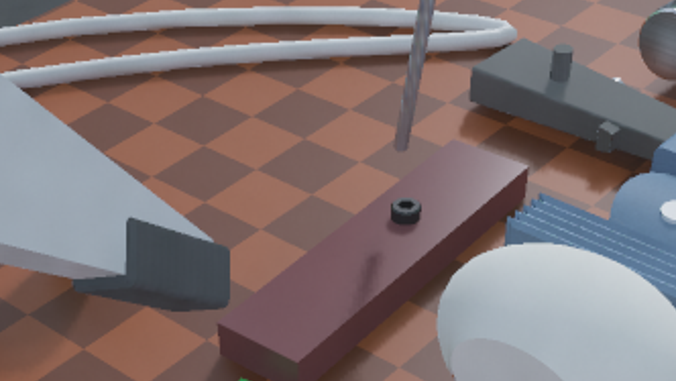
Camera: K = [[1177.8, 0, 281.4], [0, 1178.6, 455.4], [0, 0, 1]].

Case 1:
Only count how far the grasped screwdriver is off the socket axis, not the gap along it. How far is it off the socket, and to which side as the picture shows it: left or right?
1.7 mm to the left
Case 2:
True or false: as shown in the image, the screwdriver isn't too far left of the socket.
False
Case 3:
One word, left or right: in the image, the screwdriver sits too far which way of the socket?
left
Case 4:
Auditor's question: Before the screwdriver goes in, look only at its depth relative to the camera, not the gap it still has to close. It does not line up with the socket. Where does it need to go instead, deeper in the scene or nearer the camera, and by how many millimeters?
Nearer the camera, 4.7 mm
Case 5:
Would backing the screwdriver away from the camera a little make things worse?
Yes
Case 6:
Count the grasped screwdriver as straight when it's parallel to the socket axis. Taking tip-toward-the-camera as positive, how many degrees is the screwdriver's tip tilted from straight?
-3 degrees
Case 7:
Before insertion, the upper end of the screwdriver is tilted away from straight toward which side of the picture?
Right
